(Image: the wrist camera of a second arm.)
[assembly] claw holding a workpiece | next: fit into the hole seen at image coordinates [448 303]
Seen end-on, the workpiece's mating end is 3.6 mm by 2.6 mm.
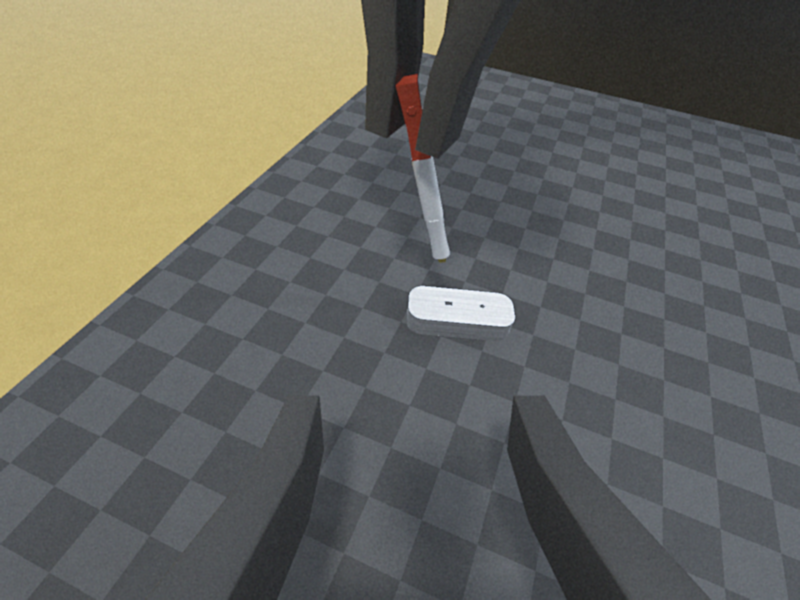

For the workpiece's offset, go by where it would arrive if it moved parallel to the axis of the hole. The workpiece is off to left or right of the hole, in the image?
Left
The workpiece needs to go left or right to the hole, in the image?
Right
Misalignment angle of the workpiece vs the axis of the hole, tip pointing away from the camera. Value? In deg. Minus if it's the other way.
5
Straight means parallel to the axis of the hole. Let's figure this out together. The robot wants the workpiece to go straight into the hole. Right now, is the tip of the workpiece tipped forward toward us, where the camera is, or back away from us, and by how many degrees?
Back away from us, 5 degrees.
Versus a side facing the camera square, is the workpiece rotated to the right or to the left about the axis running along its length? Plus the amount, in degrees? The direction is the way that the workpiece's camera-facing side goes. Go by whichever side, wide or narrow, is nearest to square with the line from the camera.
Hard to tell from this view: probably between 41° left and 4° right. I'd look again from closer, or from another side.
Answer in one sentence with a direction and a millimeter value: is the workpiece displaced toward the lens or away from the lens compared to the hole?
It is displaced 3.2 mm away from the lens.
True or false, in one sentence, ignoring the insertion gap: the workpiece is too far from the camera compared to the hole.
True, it is too far from the camera.
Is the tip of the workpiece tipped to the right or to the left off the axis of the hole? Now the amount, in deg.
16° right
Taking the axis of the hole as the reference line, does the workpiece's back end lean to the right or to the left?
Left
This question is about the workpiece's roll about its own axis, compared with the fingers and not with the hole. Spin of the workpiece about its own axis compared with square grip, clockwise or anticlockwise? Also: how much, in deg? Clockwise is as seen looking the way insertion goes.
Can't tell exactly from this view: somewhere between 4° anticlockwise and 49° anticlockwise. A closer look or another angle would help.
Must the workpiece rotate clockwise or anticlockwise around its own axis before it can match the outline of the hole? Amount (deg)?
Hard to tell from this view: somewhere between 25° clockwise and 20° anticlockwise. A closer look or another angle would help.
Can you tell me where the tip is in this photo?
(442, 261)
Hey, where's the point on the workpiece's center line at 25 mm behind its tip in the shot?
(434, 219)
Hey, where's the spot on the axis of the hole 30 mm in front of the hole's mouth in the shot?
(459, 258)
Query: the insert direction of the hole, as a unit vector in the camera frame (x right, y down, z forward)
[-0.08, 0.68, 0.73]
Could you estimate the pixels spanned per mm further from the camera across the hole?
1.5
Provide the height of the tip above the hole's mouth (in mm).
23.4
